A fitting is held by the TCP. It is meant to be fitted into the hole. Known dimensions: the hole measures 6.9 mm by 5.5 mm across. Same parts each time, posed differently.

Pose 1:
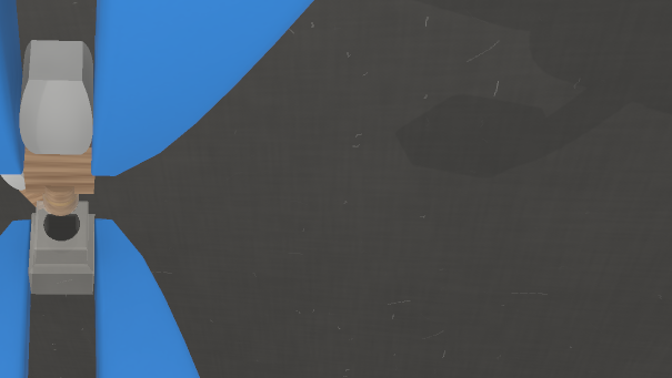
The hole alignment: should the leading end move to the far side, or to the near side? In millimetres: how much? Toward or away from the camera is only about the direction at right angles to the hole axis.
0.0 mm

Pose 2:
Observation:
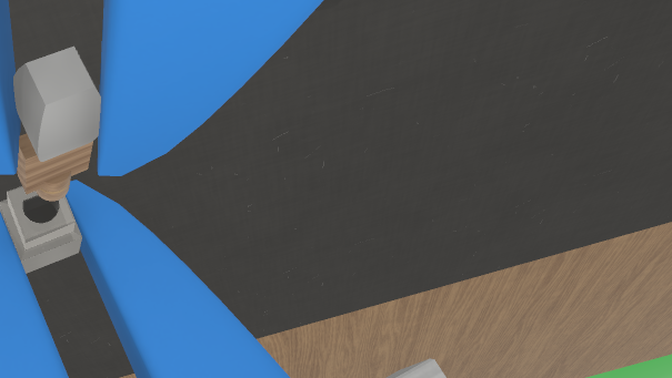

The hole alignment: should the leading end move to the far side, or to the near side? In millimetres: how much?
Near side, 1.3 mm

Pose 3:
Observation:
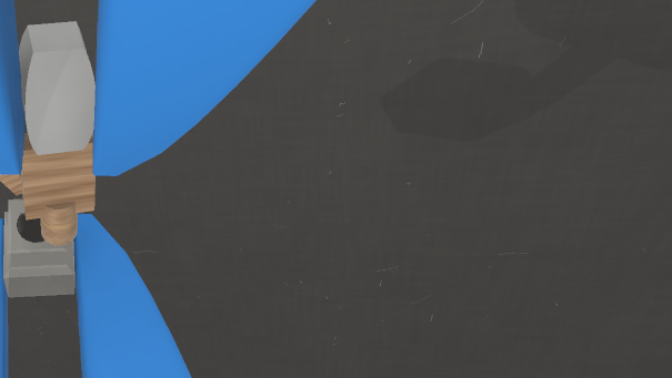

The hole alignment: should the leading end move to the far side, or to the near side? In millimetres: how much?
Far side, 2.3 mm

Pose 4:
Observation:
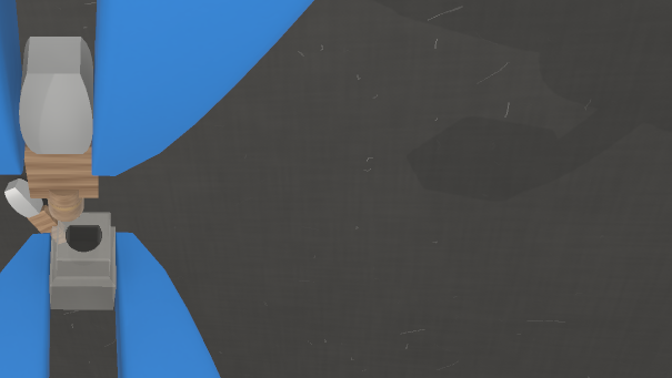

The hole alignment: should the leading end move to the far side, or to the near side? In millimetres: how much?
Near side, 0.8 mm

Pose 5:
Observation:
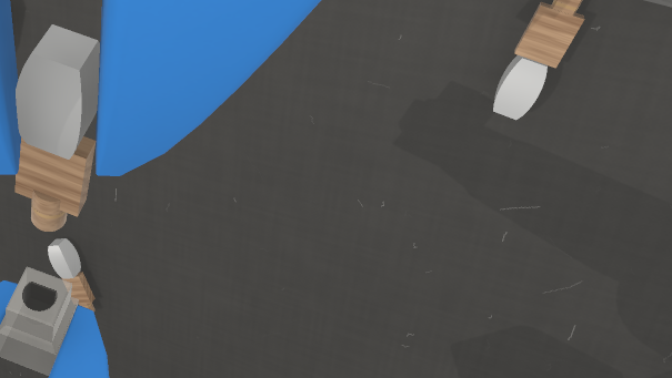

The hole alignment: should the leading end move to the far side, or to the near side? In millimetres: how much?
Near side, 2.5 mm

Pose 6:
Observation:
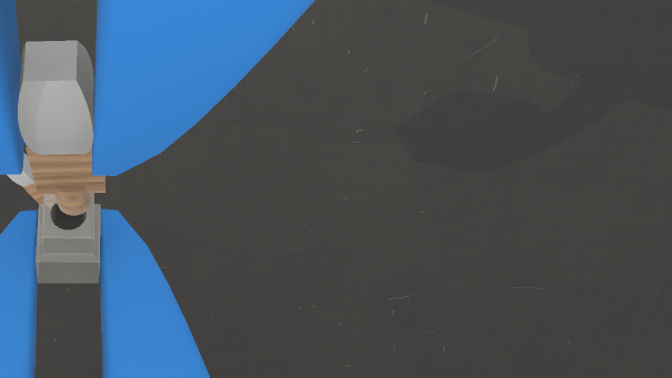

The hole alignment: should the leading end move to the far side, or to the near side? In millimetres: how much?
Far side, 3.0 mm

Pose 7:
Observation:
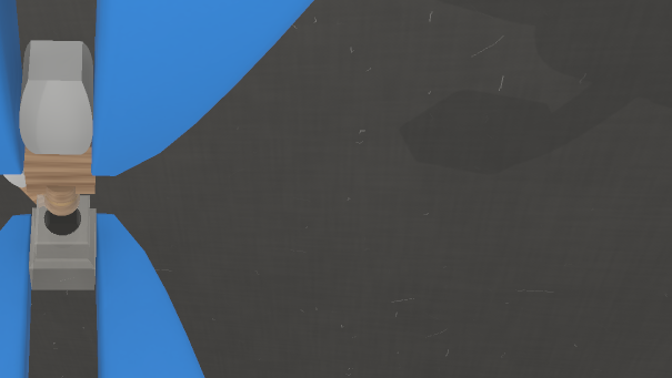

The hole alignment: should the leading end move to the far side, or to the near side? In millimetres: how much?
0.0 mm
